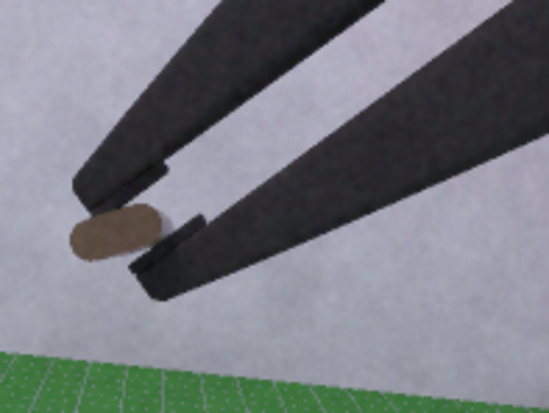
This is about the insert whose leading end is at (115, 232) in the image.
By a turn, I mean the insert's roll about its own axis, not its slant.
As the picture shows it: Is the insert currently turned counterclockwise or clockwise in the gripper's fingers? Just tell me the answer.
clockwise
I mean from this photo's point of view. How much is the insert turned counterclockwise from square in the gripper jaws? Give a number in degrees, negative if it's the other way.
-19
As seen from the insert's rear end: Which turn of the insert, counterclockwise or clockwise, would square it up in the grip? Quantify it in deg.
clockwise, 19 degrees
